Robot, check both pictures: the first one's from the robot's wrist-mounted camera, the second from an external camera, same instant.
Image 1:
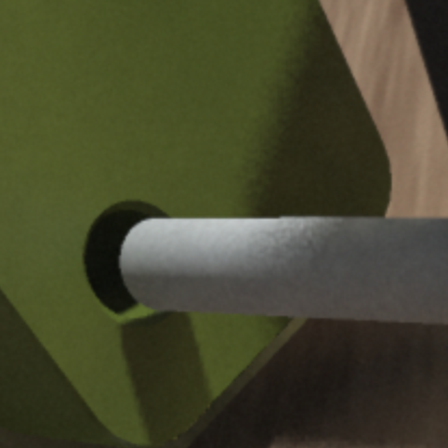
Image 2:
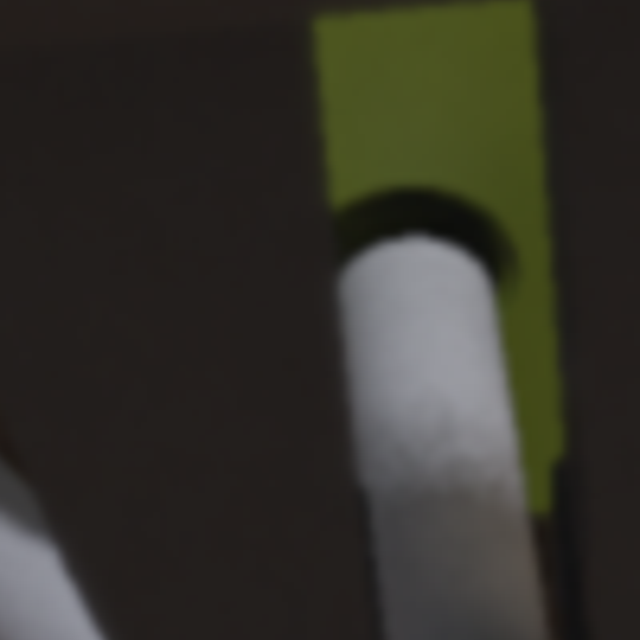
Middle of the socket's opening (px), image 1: [138, 264]
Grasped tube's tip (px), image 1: [159, 264]
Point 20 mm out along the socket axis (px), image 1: [325, 268]
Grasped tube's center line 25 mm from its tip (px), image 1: [405, 270]
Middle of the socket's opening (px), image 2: [407, 278]
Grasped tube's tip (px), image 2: [411, 307]
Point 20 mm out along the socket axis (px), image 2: [444, 523]
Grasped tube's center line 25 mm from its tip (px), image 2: [458, 620]
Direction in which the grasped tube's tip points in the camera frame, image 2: [-0.27, -0.55, 0.79]
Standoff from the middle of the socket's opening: 2.4 mm
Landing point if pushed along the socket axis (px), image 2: [407, 278]
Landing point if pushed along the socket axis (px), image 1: [138, 264]
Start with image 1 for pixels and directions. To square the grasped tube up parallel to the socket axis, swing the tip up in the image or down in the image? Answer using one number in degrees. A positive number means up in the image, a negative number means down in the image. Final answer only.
0
